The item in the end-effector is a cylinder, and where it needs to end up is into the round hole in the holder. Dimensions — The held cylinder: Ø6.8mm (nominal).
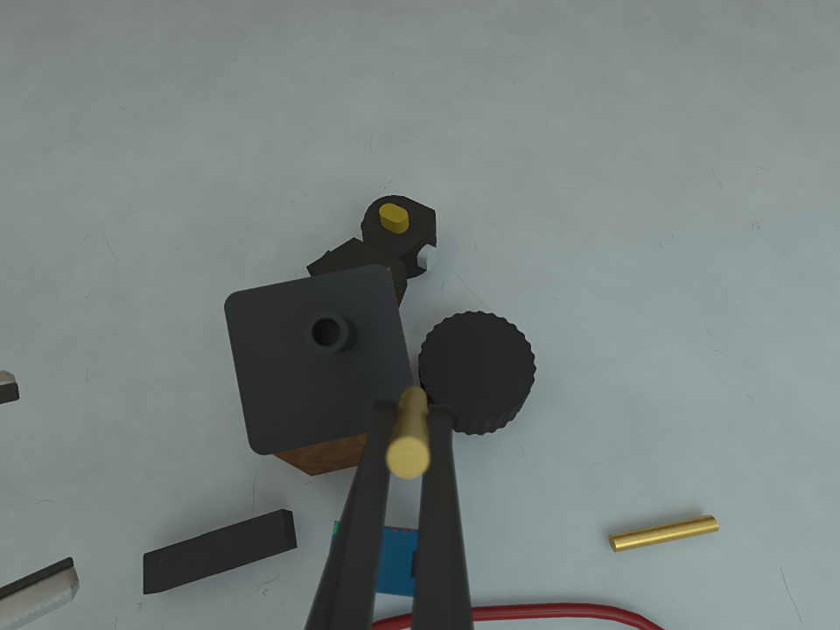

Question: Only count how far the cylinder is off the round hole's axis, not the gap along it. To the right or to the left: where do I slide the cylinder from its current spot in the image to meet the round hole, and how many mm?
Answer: To the left, 23.6 mm
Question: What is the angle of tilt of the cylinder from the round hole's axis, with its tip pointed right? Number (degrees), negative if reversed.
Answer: 3
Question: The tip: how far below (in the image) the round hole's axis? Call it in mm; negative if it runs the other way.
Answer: 17.8
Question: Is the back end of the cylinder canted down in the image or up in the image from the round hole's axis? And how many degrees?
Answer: down, 5 deg
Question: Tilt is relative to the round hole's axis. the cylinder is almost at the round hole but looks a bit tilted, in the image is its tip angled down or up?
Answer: its tip is angled up.
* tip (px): [413, 398]
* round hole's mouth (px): [326, 332]
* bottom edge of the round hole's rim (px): [325, 346]
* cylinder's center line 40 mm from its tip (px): [409, 447]
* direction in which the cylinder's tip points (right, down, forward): [0.00, -0.02, 1.00]
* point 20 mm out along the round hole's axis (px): [310, 329]
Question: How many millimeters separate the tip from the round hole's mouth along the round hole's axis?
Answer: Can't tell exactly when looking along the axis: roughly 0 to 6 mm. A look from the side would settle it.
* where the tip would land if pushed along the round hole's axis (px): [413, 398]
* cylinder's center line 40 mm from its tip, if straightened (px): [420, 425]
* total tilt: 6 deg
